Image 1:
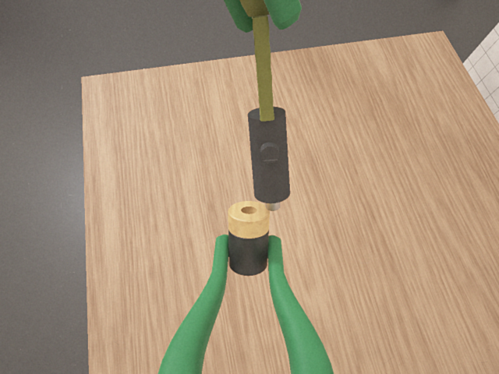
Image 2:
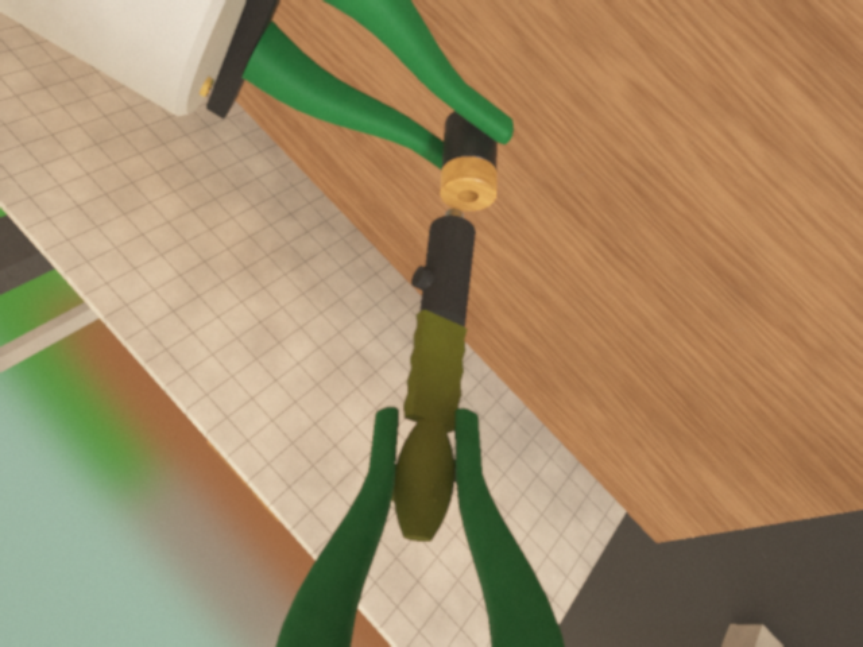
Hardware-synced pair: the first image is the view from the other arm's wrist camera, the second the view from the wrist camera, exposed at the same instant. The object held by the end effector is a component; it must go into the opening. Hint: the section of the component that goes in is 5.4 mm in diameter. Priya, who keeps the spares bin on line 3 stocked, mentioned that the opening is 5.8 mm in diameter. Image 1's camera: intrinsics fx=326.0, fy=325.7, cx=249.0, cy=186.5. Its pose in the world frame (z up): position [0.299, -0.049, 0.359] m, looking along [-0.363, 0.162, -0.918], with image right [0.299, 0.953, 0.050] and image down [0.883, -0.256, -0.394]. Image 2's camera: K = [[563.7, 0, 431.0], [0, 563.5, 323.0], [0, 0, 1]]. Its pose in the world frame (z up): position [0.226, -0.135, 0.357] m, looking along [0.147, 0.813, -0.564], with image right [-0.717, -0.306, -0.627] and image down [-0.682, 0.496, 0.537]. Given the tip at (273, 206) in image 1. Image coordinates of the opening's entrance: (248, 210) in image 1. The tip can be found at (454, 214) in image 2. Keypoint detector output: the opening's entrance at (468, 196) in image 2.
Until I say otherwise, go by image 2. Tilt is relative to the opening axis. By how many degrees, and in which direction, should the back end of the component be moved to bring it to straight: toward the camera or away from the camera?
9°, away from the camera
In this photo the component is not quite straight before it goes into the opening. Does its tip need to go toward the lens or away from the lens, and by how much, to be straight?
Toward the lens, 9°
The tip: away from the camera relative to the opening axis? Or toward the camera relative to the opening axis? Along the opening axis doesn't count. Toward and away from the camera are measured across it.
Away
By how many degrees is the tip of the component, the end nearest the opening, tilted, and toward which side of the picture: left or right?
3° to the right
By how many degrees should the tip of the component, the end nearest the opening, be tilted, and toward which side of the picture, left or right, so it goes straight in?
3° to the left
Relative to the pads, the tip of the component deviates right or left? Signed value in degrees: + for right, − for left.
+5
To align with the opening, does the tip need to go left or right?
Right
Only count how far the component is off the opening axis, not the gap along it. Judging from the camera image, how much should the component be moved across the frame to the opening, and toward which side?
3.5 mm toward the right
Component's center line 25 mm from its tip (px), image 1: (268, 144)
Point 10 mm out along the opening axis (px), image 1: (249, 184)
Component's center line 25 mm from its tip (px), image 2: (446, 287)
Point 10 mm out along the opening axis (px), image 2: (466, 228)
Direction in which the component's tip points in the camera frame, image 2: [0.11, -0.85, 0.51]
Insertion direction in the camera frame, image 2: [0.06, -0.93, 0.37]
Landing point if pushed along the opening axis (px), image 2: (454, 212)
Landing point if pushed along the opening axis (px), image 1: (273, 208)
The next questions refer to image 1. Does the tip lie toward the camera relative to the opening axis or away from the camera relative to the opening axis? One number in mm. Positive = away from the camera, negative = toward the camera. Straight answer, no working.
+2.1
